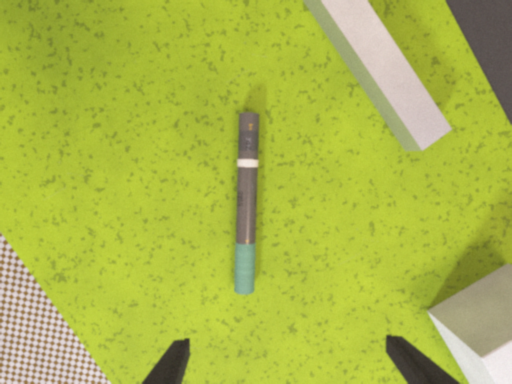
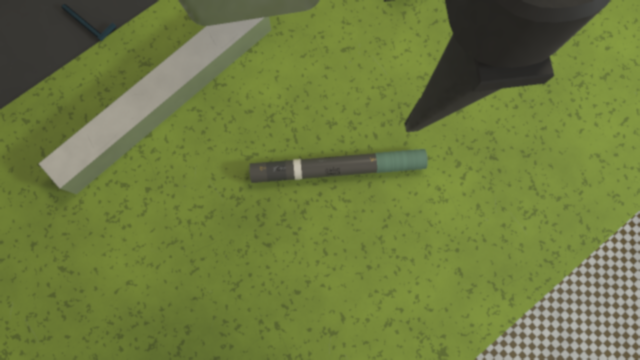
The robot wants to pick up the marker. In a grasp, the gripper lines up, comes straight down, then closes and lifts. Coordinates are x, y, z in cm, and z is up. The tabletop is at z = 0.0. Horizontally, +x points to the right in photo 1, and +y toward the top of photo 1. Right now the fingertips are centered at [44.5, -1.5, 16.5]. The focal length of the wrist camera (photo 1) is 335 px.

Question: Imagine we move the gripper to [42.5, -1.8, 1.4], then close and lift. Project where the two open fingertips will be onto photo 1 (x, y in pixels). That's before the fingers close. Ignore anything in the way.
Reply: [199, 241] and [281, 240]

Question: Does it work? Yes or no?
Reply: No
